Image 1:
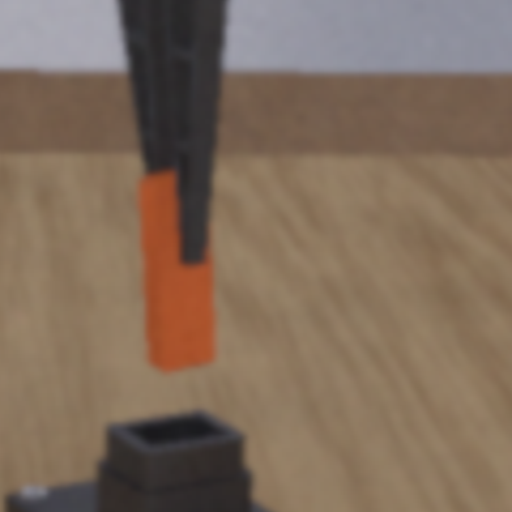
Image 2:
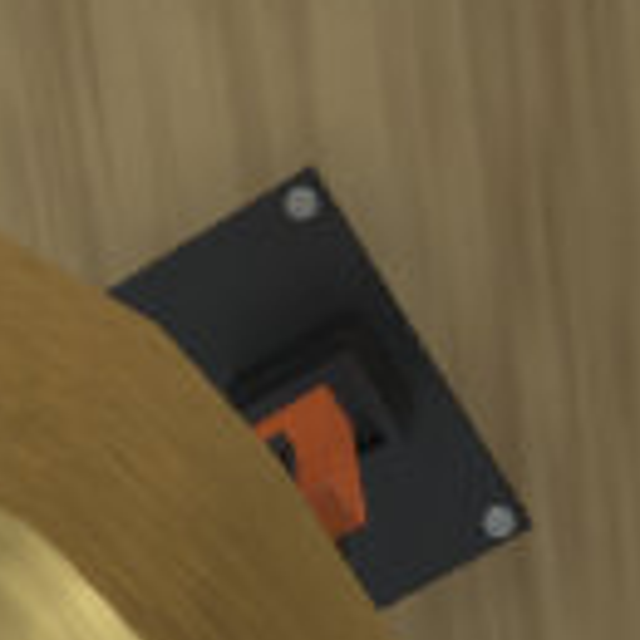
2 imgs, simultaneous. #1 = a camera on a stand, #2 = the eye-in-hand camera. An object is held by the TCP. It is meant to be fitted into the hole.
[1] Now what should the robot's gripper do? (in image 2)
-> Swing the object's back end 4° to the left, pivoting on its tip. Shift the object 2.8 mm to the right and 7.7 mm further from the camera. Then slide it straight in.
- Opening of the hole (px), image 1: (175, 430)
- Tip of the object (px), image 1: (181, 365)
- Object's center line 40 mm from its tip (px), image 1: (174, 202)
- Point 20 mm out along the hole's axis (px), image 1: (177, 352)
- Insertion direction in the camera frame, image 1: [-0.02, 0.97, 0.24]
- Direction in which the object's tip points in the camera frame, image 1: [0.05, 0.97, 0.24]
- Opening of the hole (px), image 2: (314, 436)
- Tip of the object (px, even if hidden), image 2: (300, 424)
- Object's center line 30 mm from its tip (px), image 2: (301, 485)
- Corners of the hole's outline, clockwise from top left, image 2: (242, 430), (343, 371), (387, 441), (286, 499)
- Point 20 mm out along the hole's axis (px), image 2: (308, 472)
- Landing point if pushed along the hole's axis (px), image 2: (307, 393)
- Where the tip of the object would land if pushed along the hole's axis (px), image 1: (179, 442)

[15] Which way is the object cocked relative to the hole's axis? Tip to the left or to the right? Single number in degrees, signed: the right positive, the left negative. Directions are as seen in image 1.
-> 4

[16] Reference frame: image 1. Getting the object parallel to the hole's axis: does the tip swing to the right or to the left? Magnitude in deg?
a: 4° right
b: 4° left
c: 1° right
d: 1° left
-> b
